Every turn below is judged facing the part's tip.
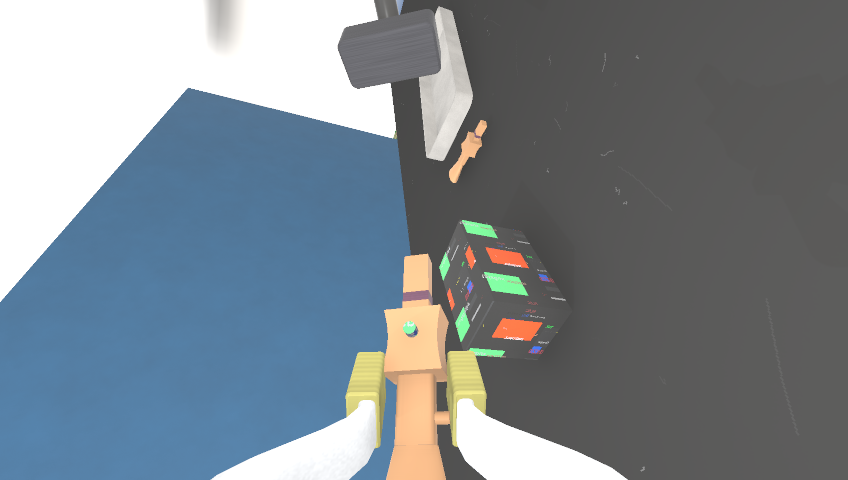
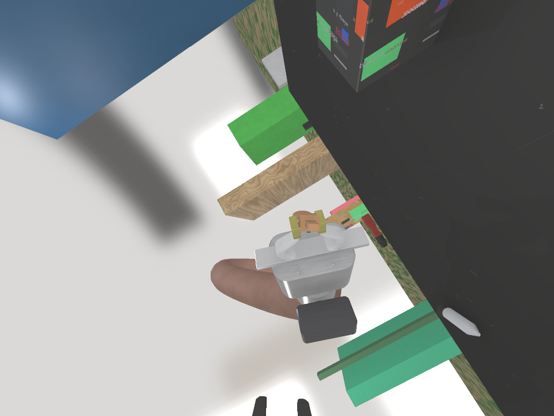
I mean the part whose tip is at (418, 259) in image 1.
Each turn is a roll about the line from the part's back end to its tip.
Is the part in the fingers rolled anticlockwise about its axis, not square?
no
